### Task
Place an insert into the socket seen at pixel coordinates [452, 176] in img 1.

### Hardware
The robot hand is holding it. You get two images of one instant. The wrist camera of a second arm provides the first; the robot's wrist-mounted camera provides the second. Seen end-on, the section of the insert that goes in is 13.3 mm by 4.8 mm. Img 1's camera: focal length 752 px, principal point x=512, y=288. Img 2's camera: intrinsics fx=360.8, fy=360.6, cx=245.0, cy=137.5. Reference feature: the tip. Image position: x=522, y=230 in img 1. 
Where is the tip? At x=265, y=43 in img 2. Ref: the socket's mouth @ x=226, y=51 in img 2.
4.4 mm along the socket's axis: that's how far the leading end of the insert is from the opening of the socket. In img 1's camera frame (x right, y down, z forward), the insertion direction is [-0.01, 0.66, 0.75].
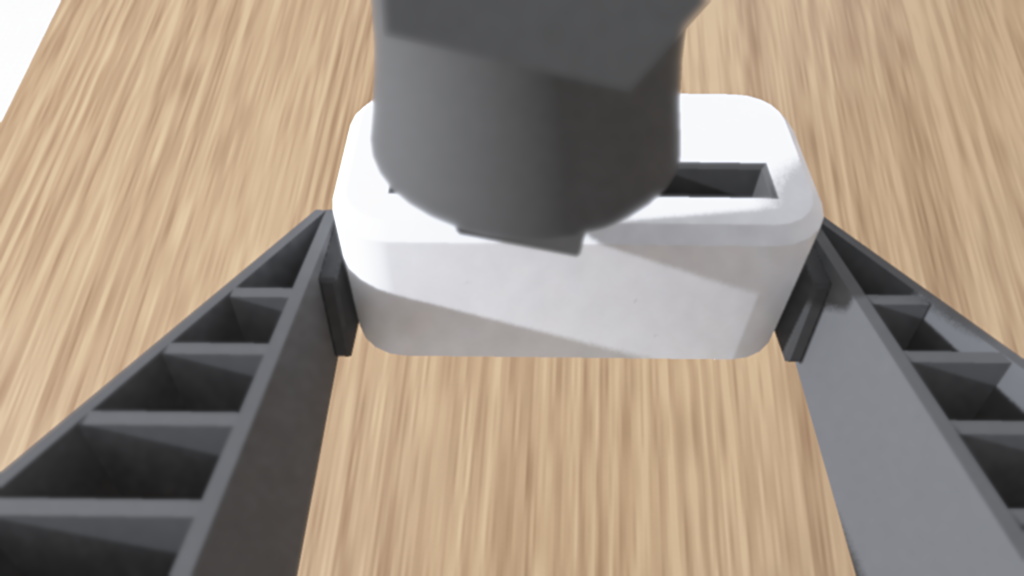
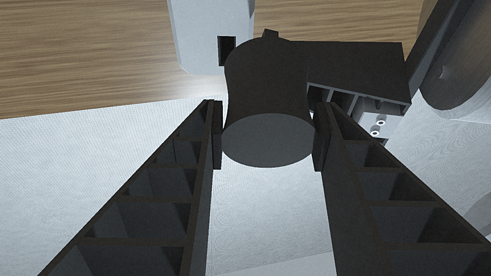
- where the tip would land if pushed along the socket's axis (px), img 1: x=521, y=259
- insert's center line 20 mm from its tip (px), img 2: x=266, y=86
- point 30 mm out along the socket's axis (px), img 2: x=223, y=115
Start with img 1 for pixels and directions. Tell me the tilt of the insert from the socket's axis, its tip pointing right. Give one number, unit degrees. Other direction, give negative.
0
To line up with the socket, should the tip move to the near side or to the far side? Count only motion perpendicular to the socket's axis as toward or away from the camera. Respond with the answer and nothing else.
far side
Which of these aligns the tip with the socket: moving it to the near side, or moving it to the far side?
far side
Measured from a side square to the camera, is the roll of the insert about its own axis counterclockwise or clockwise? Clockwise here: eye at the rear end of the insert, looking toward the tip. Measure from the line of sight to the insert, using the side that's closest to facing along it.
clockwise
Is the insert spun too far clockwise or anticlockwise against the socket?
clockwise
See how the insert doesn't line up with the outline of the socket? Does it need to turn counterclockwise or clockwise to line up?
counterclockwise
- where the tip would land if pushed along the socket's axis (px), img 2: x=265, y=35
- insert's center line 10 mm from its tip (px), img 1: x=524, y=156
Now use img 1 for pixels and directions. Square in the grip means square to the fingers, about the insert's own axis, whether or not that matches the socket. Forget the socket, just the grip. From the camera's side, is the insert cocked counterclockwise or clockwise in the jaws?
clockwise
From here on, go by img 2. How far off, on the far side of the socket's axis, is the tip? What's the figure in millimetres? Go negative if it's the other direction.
-8
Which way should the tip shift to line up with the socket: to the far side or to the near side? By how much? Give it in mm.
far side, 8 mm
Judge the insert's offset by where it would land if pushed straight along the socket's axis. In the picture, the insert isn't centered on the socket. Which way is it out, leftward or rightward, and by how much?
Rightward, 14 mm
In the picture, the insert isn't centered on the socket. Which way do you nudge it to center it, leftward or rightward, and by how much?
Leftward, 14 mm
